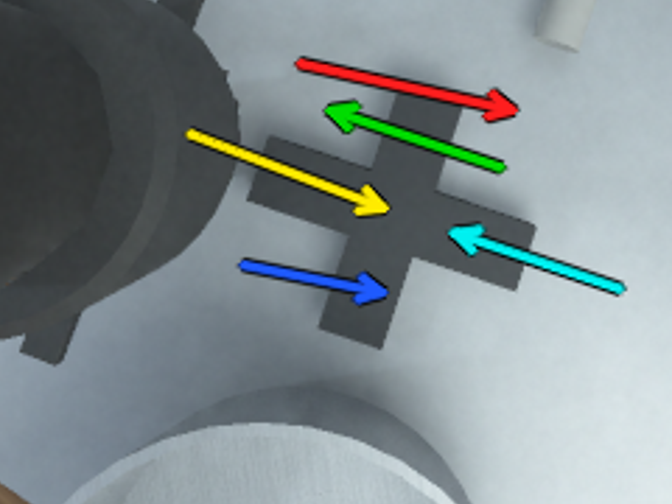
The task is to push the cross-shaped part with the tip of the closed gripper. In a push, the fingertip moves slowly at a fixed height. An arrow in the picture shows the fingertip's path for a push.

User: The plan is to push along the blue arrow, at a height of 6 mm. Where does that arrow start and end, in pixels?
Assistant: From (243, 265) to (382, 292)

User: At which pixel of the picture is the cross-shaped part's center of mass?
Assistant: (392, 212)

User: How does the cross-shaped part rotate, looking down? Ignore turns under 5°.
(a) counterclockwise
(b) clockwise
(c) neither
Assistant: a
